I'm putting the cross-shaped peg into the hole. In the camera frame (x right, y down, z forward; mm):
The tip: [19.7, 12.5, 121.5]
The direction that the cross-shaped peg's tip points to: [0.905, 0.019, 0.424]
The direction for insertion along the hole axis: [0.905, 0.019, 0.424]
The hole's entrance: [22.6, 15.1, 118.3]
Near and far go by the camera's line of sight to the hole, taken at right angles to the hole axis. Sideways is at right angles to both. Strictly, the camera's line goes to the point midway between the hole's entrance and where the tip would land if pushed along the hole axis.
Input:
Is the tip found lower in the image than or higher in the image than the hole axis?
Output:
Higher

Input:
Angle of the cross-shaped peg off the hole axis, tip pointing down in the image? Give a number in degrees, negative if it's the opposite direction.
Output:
0.0

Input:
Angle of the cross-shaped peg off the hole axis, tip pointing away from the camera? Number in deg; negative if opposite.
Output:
0.0

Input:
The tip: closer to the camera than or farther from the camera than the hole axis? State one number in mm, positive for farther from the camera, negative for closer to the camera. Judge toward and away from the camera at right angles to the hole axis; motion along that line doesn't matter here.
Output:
+4
